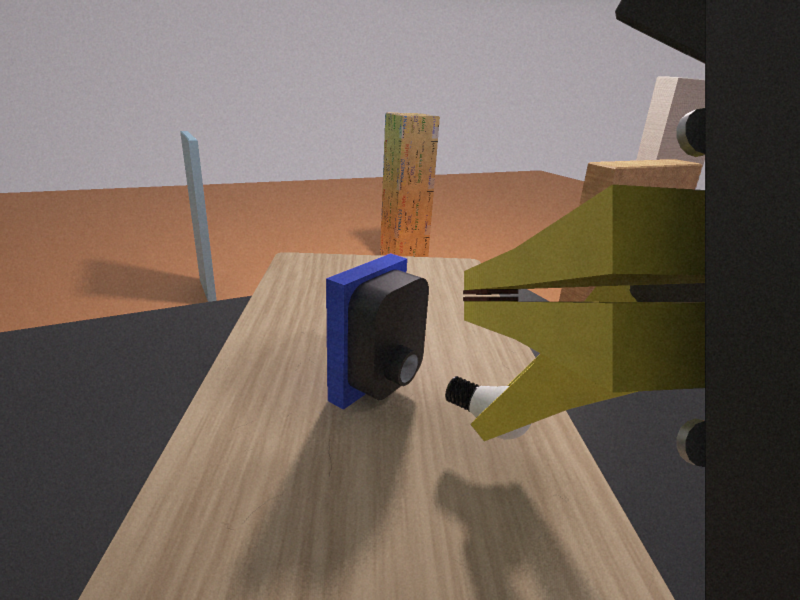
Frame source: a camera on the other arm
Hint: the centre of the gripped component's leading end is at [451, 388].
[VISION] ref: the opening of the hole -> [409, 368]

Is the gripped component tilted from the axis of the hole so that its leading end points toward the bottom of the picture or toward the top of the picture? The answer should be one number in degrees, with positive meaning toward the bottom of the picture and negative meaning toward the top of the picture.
0

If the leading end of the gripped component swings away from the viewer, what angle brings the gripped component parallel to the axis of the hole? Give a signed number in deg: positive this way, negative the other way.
-1
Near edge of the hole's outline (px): [403, 365]
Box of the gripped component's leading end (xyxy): [444, 375, 458, 400]
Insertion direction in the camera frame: [-0.80, -0.29, 0.52]
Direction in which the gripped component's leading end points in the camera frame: [-0.80, -0.28, 0.53]
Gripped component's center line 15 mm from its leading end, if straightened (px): [478, 400]
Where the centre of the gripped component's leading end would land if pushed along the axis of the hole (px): [409, 369]
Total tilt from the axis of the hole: 1°
